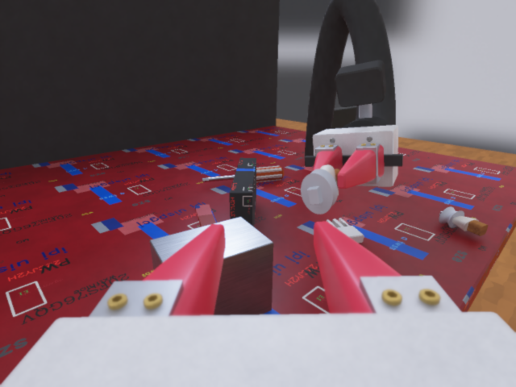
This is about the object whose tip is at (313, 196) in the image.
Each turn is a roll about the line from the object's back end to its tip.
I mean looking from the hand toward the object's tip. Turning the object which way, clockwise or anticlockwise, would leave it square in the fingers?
Anticlockwise

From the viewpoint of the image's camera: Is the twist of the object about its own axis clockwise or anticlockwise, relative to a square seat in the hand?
Anticlockwise

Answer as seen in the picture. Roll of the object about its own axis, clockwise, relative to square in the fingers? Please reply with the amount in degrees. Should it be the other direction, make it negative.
-8
